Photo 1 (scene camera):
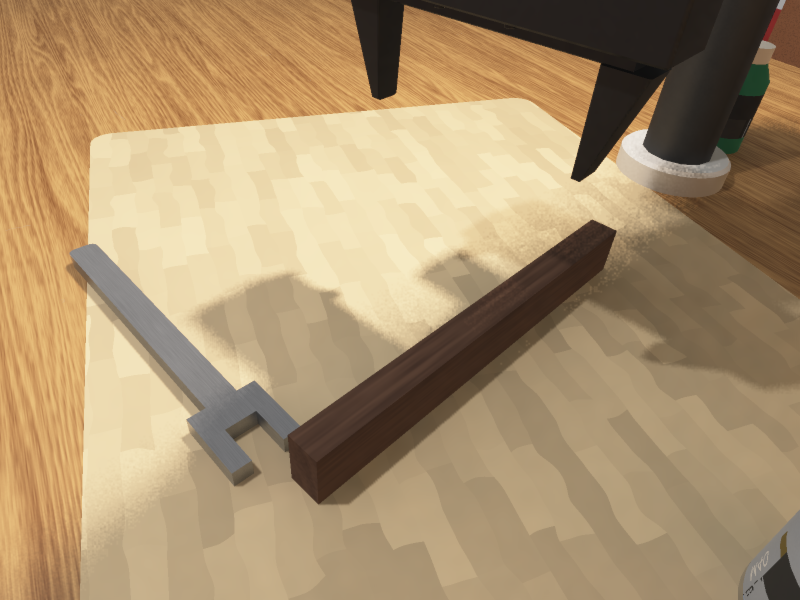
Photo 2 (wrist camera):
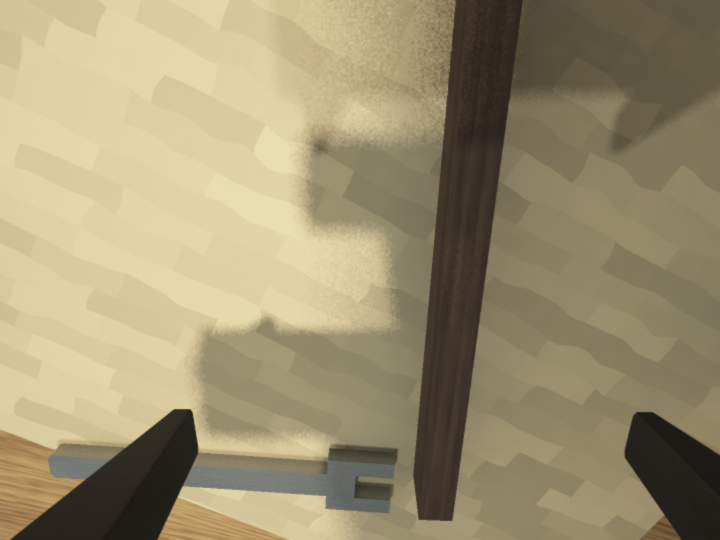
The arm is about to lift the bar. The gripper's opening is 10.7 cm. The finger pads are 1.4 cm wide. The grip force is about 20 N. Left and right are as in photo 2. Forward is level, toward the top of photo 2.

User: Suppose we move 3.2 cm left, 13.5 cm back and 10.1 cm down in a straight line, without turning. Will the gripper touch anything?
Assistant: Yes.
